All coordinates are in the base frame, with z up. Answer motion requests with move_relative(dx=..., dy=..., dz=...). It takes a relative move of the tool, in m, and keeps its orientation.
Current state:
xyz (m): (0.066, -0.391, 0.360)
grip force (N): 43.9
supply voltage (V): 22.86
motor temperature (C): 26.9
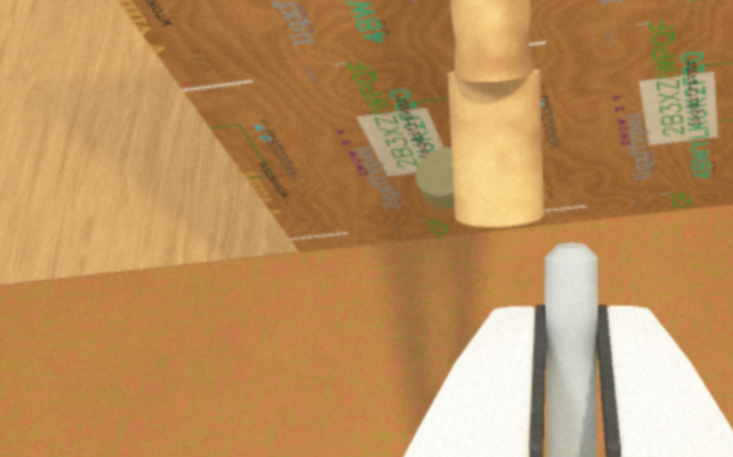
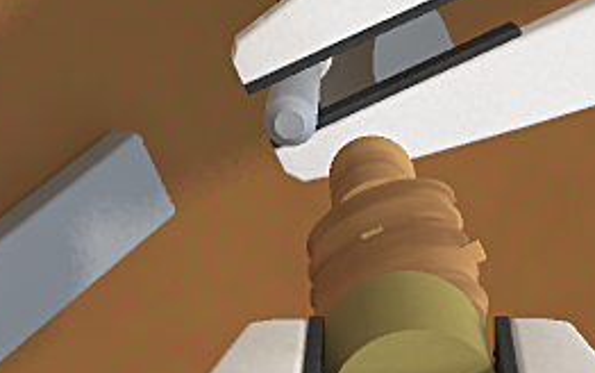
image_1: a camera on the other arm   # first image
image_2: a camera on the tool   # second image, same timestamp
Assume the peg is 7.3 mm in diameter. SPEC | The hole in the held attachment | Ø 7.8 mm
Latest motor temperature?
26.9 C
